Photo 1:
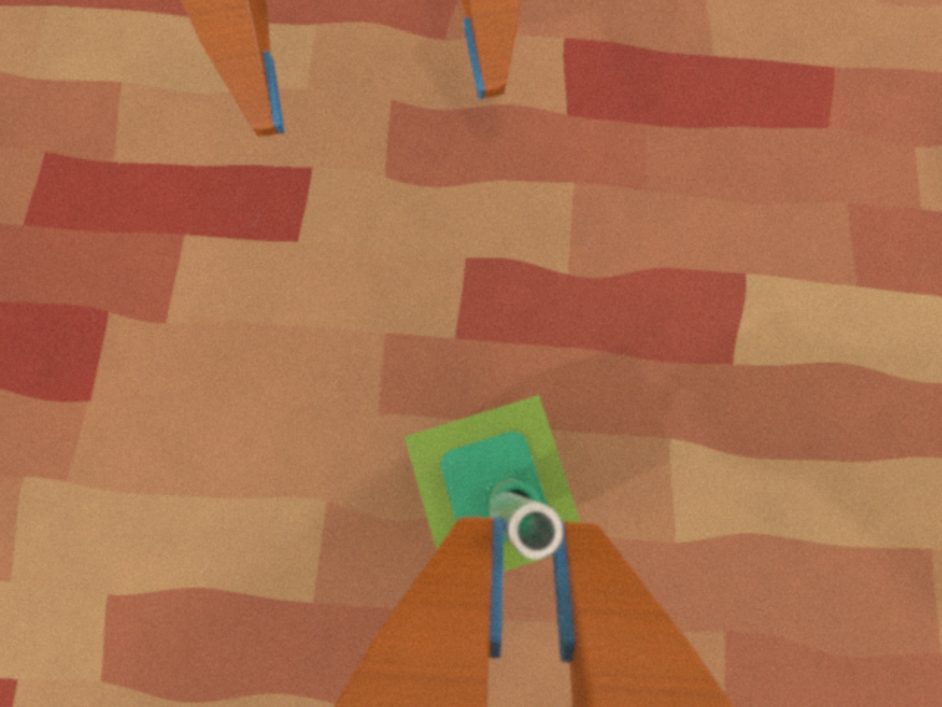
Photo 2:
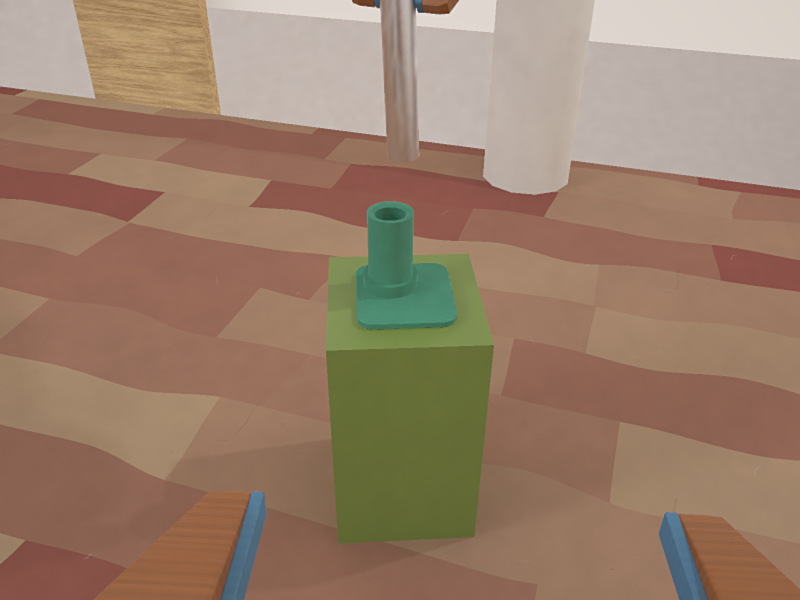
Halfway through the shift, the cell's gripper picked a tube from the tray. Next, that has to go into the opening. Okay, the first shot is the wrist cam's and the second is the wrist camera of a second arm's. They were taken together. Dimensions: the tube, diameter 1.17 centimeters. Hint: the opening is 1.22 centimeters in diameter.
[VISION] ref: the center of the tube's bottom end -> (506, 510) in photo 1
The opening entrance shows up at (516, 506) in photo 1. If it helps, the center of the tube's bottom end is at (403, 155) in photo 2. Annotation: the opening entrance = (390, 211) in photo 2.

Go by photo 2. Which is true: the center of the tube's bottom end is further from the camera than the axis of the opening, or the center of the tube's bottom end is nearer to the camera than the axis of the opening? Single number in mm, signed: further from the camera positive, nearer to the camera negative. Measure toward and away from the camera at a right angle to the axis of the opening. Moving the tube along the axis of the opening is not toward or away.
-1.6

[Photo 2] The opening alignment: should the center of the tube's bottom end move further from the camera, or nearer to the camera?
further

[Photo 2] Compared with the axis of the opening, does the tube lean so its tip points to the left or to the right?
right

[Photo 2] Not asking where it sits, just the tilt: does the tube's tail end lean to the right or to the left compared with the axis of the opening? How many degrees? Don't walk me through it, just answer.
left, 2.5°

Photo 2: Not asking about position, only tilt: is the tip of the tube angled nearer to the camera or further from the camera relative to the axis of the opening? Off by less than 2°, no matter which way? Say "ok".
ok

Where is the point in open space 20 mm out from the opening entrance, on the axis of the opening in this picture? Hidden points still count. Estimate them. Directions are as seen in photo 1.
(521, 510)

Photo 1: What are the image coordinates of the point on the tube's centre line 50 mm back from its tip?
(526, 524)

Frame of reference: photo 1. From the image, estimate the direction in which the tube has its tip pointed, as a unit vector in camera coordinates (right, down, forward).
[-0.05, 0.19, 0.98]

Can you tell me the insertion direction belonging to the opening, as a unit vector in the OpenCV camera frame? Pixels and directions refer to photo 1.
[-0.01, 0.17, 0.98]

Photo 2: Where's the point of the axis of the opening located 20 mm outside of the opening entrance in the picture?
(390, 163)

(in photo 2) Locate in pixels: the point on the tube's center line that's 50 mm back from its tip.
(398, 12)

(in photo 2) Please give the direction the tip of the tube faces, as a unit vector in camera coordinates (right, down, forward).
[0.04, 0.82, 0.57]

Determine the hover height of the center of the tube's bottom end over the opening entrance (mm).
23.7 mm

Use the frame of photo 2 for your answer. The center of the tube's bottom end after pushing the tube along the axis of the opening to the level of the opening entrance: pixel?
(402, 213)

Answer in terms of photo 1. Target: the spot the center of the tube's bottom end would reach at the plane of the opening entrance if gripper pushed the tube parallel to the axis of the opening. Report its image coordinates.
(503, 505)

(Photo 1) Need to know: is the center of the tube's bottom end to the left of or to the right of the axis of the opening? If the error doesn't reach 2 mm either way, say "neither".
left
